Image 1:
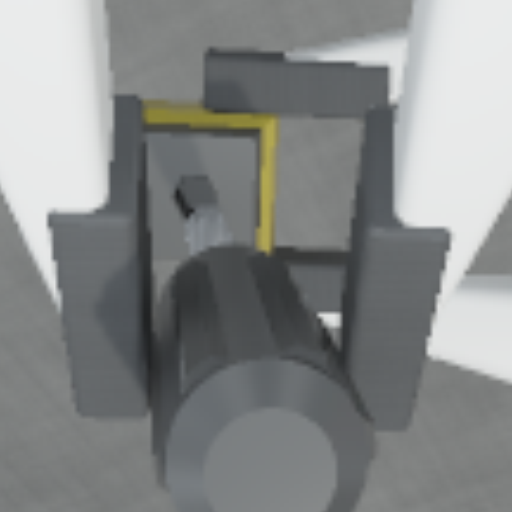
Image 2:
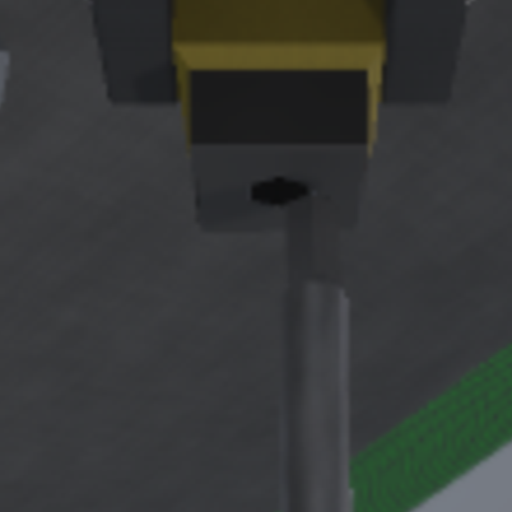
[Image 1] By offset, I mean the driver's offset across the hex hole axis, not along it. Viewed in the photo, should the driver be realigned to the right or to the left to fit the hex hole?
Left
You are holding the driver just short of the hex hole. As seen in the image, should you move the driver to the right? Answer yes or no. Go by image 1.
No
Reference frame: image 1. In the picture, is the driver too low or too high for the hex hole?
It's too low in the picture.
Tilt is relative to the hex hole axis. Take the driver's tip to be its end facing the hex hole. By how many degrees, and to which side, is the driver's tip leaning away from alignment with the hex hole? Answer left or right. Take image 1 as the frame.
8.7 degrees, left
